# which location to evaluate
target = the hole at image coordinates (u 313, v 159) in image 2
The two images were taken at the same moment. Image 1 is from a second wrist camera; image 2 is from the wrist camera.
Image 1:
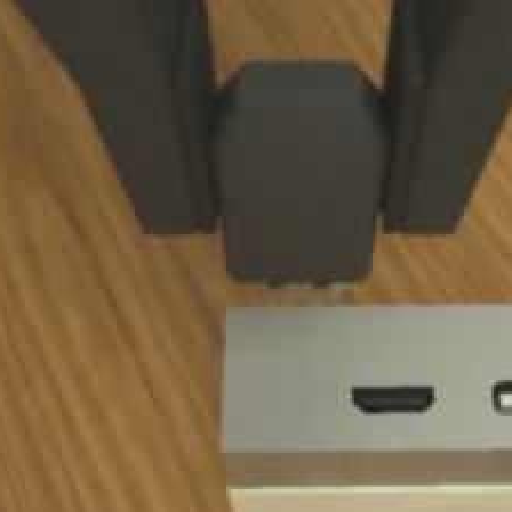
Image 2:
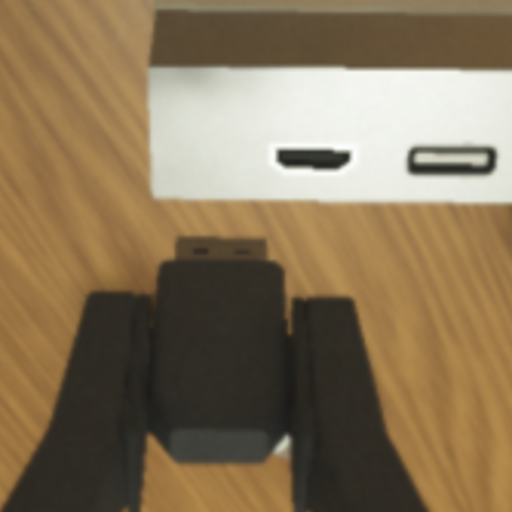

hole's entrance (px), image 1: x=393, y=399
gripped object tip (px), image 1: x=298, y=285
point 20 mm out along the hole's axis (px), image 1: x=405, y=355
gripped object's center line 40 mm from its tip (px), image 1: x=299, y=108
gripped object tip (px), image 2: x=221, y=248
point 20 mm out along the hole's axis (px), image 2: x=319, y=219
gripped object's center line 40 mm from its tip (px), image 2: x=219, y=425
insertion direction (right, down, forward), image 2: [-0.01, -0.61, 0.80]
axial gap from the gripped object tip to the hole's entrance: 35.2 mm
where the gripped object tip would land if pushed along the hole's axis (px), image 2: x=223, y=135
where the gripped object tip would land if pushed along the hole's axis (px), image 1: x=298, y=375

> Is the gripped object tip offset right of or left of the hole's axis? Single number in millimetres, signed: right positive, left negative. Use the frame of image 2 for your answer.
-15.9

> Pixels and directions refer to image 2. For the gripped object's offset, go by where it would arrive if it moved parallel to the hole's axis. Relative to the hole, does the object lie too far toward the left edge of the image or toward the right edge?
It lies too far toward the left edge.

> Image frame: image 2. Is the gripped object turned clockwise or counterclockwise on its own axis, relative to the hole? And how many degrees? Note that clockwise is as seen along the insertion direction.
clockwise, 0.7°

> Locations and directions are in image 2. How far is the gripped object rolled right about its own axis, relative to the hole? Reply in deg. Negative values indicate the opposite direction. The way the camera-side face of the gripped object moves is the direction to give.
+0.7

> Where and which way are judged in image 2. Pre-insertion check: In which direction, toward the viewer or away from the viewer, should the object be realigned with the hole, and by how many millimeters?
Away from the viewer, 5.6 mm
